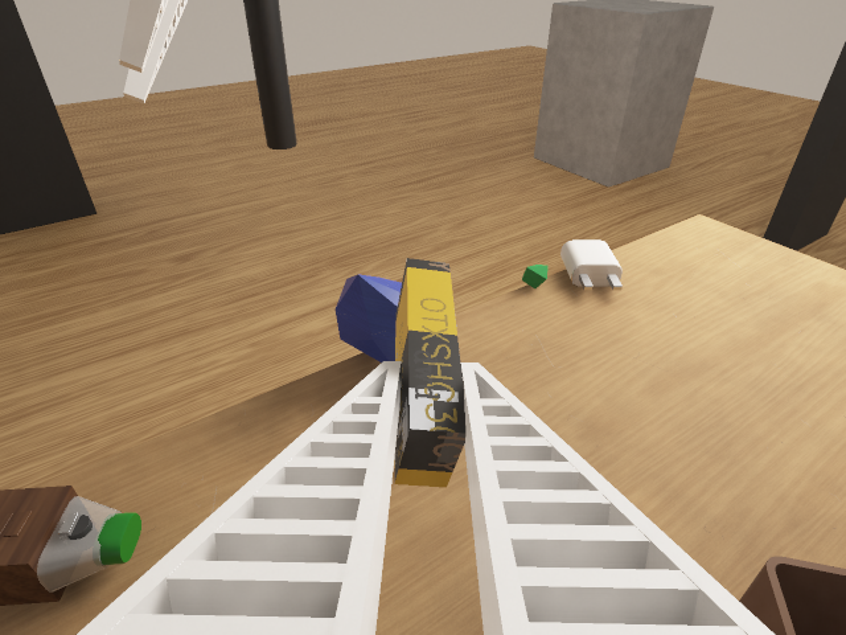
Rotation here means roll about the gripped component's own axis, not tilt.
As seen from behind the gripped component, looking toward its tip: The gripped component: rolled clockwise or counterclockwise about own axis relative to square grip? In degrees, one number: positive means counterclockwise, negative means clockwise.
-10.1
